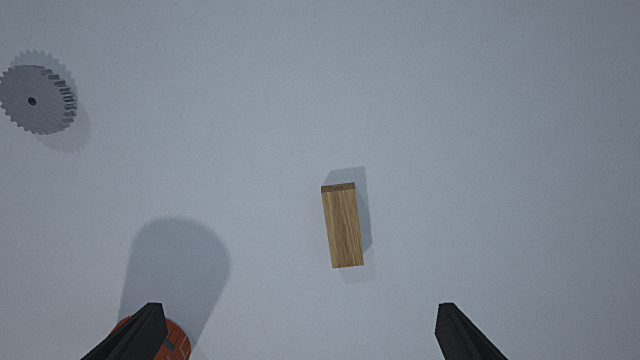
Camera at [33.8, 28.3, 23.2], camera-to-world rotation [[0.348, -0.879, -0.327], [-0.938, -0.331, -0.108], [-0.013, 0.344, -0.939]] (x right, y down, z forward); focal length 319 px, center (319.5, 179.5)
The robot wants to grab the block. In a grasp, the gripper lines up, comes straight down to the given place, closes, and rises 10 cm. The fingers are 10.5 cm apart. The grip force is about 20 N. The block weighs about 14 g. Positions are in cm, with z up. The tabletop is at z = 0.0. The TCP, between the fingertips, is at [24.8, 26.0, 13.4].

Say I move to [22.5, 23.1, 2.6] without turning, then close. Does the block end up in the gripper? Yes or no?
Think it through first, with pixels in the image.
Open fingertips: [265, 242] and [407, 242]
Their height above the table: 2.6 cm
Way in: clear.
Between the pads: nothing. They close 1.3 cm short of it.
Answer: No

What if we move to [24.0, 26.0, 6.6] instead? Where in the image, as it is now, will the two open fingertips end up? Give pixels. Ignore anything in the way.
[216, 242] and [392, 242]

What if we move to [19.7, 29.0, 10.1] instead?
[119, 325] and [318, 325]
